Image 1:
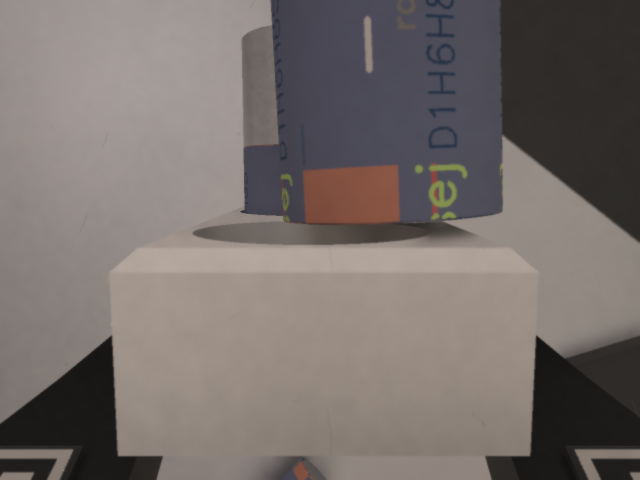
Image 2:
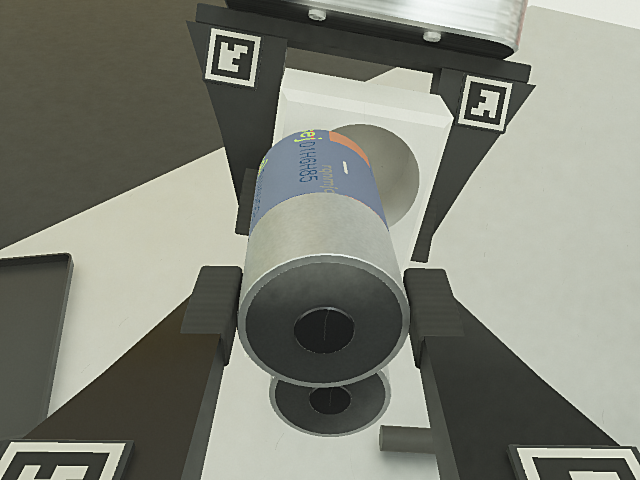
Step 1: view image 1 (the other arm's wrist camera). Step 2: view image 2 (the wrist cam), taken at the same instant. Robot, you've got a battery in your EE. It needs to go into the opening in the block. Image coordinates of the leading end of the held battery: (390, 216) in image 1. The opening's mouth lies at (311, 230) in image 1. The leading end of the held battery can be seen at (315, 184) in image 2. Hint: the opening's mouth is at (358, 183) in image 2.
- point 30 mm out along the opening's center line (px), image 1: (310, 23)
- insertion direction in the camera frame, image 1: [0.00, 0.99, 0.12]
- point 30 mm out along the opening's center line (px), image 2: (364, 235)
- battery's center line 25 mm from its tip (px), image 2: (318, 229)
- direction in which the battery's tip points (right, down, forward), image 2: [-0.04, -0.53, 0.85]
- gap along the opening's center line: 2.0 mm
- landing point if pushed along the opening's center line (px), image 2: (315, 181)
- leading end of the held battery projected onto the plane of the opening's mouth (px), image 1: (390, 229)

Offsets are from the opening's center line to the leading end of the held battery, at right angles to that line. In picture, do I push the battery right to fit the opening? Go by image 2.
Yes

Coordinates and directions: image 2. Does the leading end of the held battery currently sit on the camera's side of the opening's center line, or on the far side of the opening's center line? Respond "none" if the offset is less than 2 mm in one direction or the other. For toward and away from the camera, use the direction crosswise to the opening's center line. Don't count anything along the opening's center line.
none

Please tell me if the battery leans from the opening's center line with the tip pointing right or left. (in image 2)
left

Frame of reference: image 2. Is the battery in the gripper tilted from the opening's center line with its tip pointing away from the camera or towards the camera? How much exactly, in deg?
1.4° towards

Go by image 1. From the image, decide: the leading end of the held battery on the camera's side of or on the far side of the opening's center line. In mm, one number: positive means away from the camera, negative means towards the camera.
2.3

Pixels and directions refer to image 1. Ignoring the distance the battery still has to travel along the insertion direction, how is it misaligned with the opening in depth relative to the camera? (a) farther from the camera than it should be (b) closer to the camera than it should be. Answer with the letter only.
a

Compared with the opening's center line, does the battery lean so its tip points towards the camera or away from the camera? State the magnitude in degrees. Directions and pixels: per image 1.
0.7° towards

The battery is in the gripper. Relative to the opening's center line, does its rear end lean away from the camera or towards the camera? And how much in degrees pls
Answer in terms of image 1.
0.7° away
